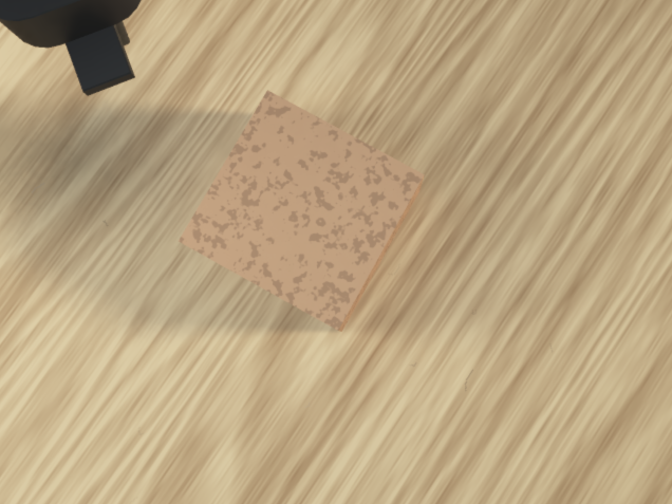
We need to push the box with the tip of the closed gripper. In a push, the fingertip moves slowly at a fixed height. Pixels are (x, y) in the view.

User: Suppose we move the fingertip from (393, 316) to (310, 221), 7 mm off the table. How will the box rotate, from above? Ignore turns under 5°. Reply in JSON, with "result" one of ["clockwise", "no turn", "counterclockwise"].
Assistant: {"result": "no turn"}
